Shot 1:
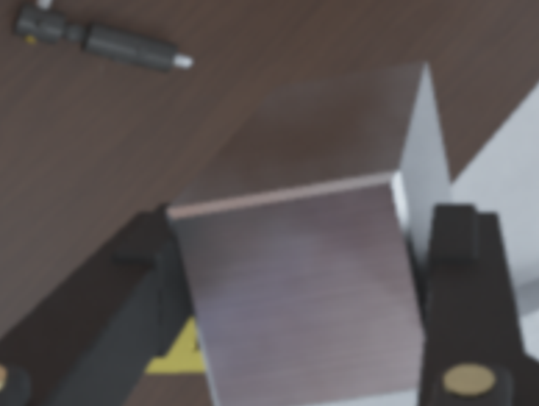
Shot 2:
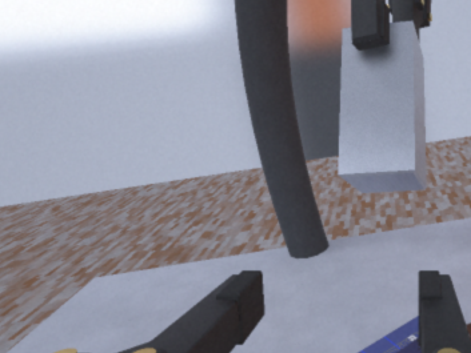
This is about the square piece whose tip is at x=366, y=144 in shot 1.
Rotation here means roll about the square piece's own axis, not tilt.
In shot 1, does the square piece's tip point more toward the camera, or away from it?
Away
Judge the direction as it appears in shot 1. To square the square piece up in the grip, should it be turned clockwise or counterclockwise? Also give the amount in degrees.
Clockwise, 10 deg
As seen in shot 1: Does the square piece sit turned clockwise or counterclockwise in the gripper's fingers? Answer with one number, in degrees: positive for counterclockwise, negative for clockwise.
10
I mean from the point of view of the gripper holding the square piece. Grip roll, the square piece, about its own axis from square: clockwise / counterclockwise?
Counterclockwise
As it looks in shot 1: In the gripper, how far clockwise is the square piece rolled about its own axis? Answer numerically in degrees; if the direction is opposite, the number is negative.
-10
